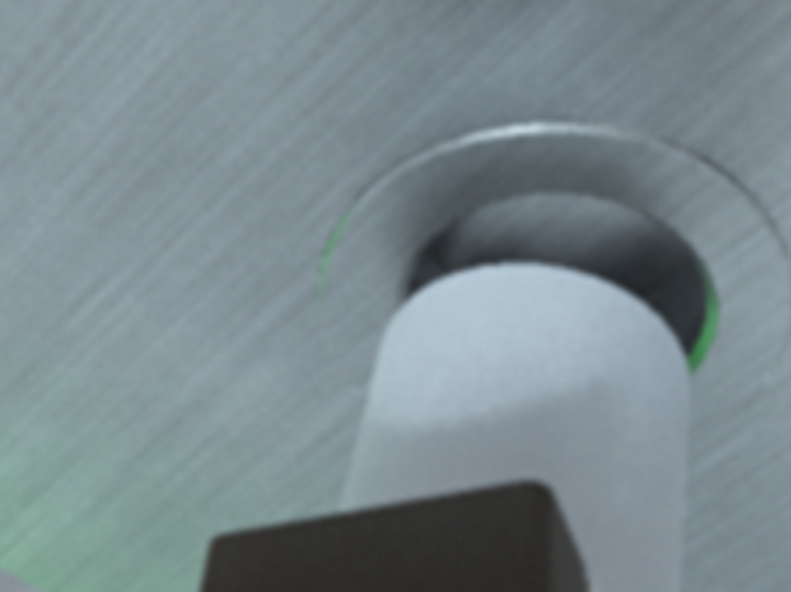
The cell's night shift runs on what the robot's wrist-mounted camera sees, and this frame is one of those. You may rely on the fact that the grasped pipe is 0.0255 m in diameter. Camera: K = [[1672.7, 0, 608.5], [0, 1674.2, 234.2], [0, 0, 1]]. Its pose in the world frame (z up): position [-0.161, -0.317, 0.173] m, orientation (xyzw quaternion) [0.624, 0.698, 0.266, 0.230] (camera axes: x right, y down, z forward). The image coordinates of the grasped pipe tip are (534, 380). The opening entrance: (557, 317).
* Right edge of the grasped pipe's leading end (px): (689, 392)
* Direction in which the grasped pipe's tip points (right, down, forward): [0.07, -0.66, 0.75]
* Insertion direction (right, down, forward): [-0.01, -0.66, 0.75]
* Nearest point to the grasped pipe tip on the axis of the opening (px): (556, 383)
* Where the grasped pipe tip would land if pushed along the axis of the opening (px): (536, 313)
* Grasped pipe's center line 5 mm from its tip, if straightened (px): (532, 425)

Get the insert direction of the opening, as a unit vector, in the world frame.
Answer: [0.00, 0.00, -1.00]

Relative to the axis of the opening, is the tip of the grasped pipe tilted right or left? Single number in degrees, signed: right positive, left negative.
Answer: 5

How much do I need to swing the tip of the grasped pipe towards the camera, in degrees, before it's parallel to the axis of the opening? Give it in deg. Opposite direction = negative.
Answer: 0

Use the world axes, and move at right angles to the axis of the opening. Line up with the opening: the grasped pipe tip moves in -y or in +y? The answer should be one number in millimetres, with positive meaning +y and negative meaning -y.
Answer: 1.8
